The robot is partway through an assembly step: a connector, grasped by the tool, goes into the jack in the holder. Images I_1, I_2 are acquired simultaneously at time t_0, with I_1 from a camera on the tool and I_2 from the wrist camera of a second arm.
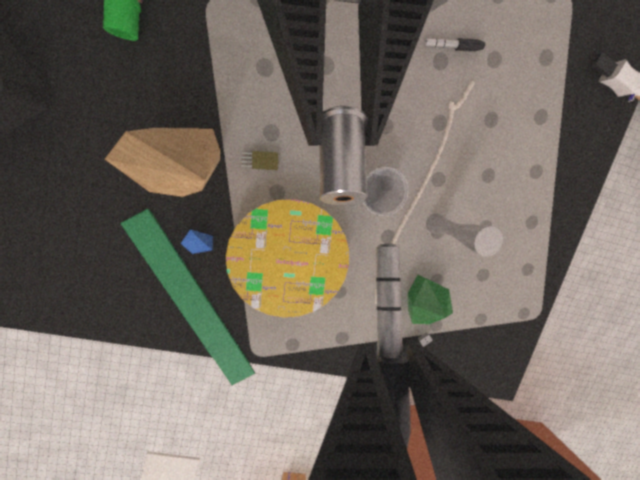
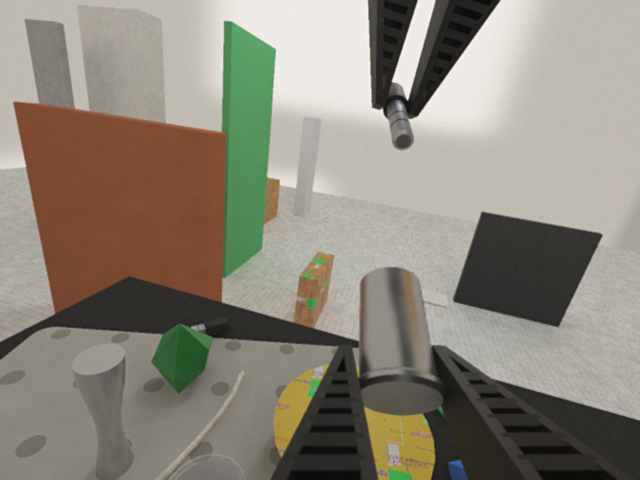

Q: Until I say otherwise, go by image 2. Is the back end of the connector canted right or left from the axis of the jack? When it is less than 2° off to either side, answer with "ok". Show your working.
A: Tip at (403, 141)
50 mm back along its center line: (391, 92)
If it were straight, that would be at (391, 87)
The difference has a component of 0.2 px right
At about 2.54 px/mm, that's 0.2 / 2.54 = 0.1 mm
Its back end leans asin(0.1 / 50) = 0° that way
Answer: ok

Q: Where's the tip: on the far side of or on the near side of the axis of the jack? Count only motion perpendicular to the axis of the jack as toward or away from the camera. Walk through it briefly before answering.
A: Image 2: tip at (403, 141), jack at (389, 286)
Image 1: tip at (387, 244), jack at (343, 198)
Let g be the gap along the axis, d the offset away from image 2's camera, and s the offset to the right in image 2
s ≈ 9.8 mm
In image 2 it looks 41.5 mm out along the axis: 0.77 g - 0.63 d + 0.04 s = 41.5
In image 1 it looks 12.9 mm out along the axis: 0.96 g + 0.24 d - 0.16 s = 12.9
Solving: g = 24.0 mm, d = -35.9 mm
Answer: near side

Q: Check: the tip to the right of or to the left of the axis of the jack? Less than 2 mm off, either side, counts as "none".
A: right
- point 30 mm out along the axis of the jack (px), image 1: (345, 274)
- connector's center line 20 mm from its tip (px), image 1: (389, 319)
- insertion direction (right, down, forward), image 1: [-0.02, -0.99, 0.16]
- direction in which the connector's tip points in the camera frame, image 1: [0.00, -0.99, 0.13]
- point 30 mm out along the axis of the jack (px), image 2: (384, 225)
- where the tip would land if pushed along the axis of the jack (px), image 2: (413, 186)
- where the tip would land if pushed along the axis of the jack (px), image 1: (382, 161)

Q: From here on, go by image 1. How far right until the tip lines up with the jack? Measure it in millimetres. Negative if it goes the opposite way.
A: -13.4

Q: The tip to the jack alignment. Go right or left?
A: left

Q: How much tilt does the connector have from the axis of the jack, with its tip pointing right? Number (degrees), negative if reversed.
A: 1
